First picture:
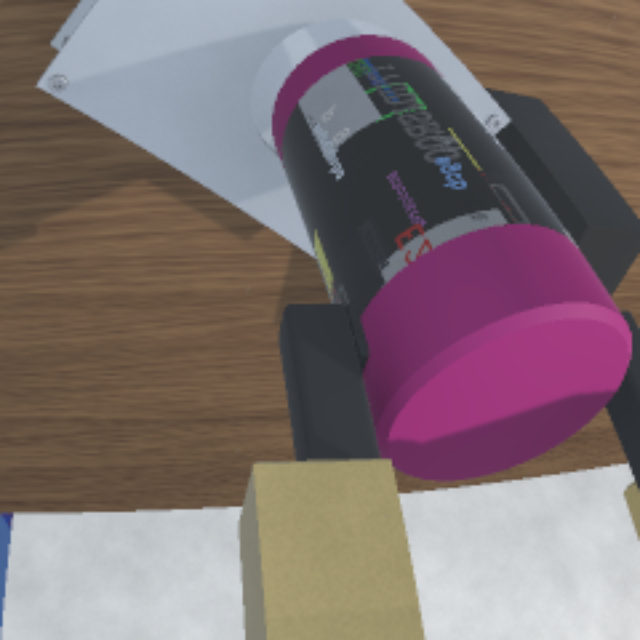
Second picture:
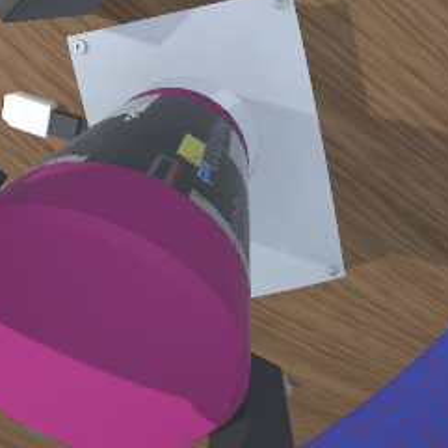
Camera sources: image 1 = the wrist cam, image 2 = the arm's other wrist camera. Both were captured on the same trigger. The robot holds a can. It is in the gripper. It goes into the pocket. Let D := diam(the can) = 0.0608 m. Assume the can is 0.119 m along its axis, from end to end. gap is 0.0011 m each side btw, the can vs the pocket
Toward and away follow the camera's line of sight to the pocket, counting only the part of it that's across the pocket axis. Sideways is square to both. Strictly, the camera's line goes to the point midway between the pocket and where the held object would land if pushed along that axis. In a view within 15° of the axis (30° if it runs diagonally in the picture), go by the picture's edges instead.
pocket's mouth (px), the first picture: (338, 100)
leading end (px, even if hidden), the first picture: (358, 115)
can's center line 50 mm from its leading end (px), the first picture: (411, 204)
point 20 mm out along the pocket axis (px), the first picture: (352, 128)
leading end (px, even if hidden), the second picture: (173, 159)
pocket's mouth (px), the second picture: (187, 146)
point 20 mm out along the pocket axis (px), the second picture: (182, 162)
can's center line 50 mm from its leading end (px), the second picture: (148, 209)
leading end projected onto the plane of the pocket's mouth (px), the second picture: (178, 147)
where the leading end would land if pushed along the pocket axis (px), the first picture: (347, 93)

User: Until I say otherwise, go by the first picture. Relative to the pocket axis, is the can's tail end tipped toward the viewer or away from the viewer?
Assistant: away

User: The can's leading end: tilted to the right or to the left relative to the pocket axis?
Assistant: left

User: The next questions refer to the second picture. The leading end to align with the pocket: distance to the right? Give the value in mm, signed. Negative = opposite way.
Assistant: 4

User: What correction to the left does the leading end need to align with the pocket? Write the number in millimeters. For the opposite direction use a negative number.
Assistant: -4
